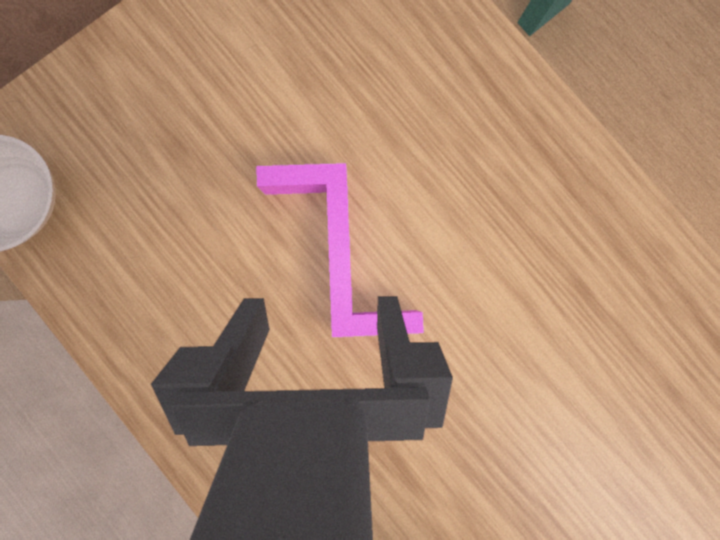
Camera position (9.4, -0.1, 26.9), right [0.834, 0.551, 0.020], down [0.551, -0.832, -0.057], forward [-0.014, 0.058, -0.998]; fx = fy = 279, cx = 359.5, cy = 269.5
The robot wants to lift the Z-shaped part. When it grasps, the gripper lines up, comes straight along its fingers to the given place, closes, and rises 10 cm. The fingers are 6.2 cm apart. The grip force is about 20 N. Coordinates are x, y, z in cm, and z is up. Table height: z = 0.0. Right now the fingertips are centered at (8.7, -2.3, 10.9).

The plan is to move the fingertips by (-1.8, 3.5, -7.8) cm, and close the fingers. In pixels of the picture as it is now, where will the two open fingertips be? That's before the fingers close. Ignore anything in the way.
(301, 257) and (373, 256)

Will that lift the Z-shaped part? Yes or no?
No
